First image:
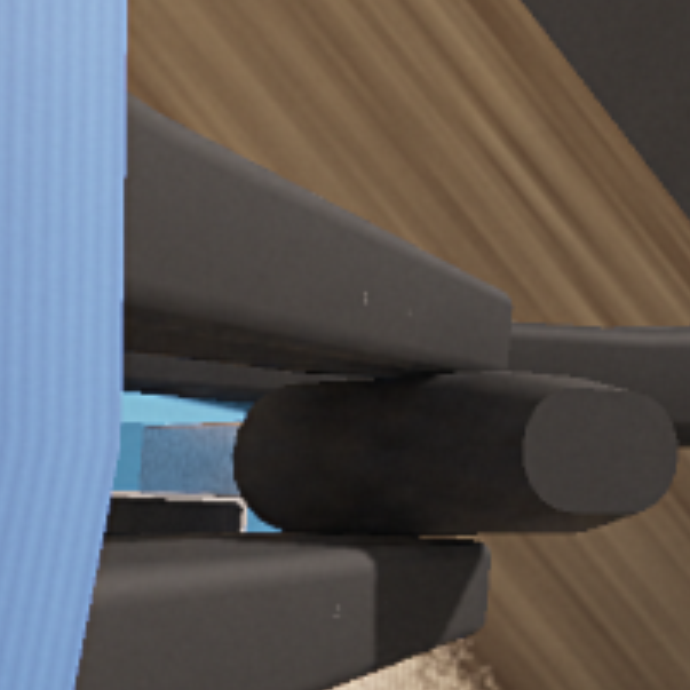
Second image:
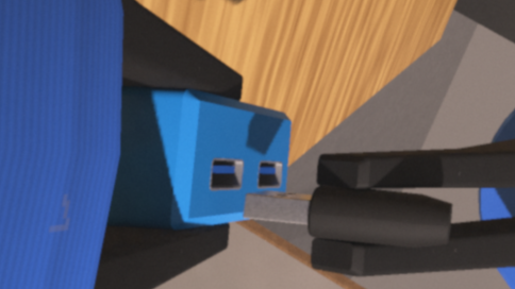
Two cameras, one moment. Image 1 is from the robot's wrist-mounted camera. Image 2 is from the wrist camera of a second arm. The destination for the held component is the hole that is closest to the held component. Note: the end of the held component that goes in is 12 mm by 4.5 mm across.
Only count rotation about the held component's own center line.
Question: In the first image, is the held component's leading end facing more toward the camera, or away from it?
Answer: away
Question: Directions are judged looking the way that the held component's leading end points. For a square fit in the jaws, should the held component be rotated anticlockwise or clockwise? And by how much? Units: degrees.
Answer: clockwise, 0.1 degrees
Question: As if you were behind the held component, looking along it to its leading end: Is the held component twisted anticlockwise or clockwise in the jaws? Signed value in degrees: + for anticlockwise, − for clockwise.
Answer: 0.1
